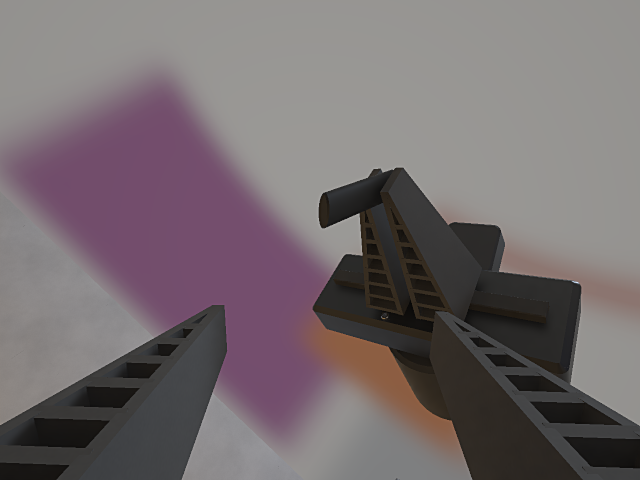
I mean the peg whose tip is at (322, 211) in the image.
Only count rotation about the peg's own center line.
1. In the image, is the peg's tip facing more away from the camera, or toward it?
Toward
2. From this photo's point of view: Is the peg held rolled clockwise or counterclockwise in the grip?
Clockwise
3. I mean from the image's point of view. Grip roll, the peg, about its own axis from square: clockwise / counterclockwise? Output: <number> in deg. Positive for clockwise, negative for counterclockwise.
16
